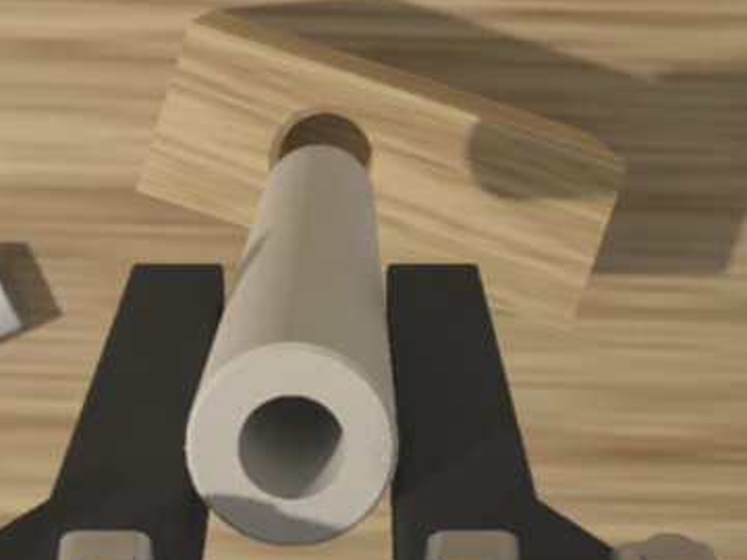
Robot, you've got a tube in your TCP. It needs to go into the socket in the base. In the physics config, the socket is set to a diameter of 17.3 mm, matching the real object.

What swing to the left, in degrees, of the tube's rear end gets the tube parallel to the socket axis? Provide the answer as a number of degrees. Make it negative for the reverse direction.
0
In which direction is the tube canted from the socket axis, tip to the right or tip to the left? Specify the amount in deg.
0 degrees
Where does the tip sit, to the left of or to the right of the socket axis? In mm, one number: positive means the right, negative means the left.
-0.1
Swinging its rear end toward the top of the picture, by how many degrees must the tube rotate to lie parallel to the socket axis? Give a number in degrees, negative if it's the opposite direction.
0
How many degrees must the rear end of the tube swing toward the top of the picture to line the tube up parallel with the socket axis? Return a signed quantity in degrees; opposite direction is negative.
0
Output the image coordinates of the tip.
(319, 199)
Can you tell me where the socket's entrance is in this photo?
(325, 161)
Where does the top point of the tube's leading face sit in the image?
(319, 145)
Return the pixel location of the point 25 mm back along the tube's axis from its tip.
(315, 231)
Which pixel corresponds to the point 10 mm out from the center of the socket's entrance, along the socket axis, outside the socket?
(324, 169)
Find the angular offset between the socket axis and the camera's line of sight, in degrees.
8
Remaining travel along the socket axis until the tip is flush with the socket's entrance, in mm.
Unclear when looking along the axis: about 22 to 50 mm. A side view would settle it.
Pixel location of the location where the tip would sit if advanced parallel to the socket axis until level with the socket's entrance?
(325, 161)
